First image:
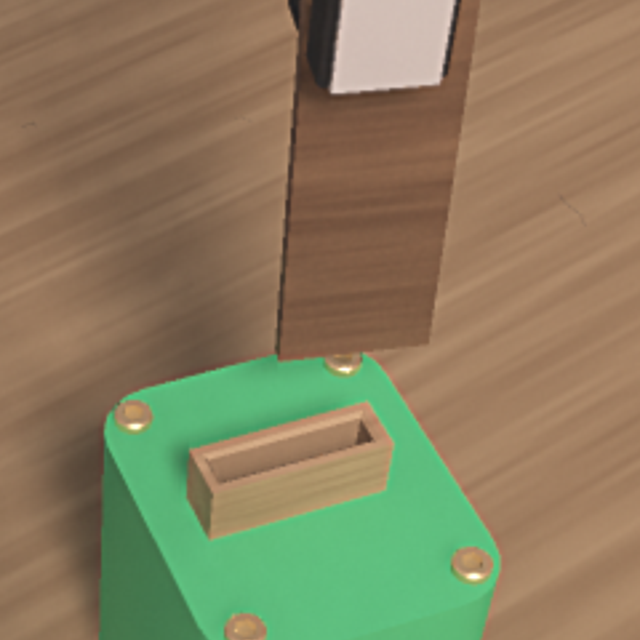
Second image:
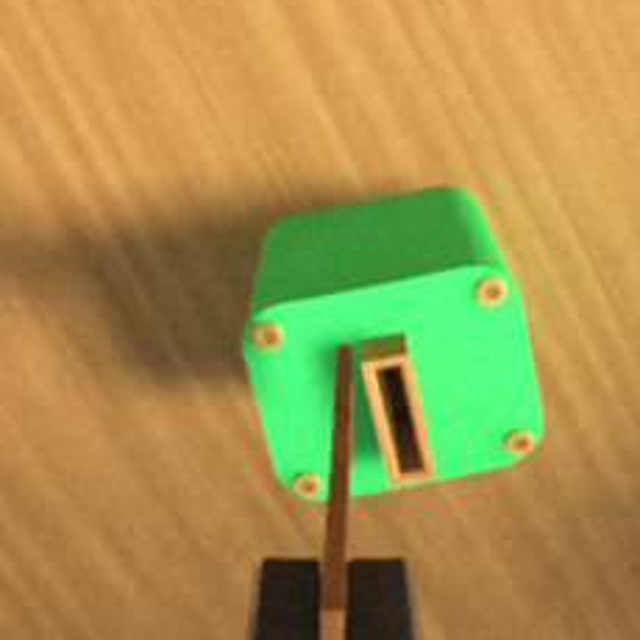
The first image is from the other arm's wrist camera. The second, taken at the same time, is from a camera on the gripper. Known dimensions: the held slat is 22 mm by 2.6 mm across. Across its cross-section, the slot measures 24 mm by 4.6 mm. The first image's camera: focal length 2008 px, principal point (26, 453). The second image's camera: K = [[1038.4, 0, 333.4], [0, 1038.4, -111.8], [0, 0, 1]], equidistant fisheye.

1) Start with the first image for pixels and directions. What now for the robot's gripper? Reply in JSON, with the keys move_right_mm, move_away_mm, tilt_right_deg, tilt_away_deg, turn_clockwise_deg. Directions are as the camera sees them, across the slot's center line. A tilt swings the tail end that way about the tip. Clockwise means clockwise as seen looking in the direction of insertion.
{"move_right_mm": -6.4, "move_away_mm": -12.9, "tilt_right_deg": 2, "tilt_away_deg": -1, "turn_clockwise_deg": -12}
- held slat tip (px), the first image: (351, 348)
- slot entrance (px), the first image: (291, 446)
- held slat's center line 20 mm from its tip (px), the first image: (363, 243)
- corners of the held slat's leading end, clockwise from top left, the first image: (274, 350), (423, 333), (428, 345), (278, 363)
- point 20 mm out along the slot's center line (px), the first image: (304, 349)
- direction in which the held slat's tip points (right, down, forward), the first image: [0.04, 0.68, 0.73]
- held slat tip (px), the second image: (344, 397)
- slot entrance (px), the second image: (399, 423)
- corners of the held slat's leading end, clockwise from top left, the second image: (337, 343), (352, 343), (351, 449), (337, 448)
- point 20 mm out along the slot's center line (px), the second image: (406, 478)
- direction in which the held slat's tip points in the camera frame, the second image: [0.03, -0.02, 1.00]
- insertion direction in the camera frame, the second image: [0.00, 0.00, 1.00]
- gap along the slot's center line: 8.5 mm
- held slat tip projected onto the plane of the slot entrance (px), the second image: (344, 376)
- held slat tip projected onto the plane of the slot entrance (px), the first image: (345, 388)

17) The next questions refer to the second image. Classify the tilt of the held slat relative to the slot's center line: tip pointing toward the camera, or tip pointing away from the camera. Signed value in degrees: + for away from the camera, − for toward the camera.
-1

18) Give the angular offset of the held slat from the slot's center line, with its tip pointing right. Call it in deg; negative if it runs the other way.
2

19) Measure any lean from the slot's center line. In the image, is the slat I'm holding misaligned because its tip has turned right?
Yes
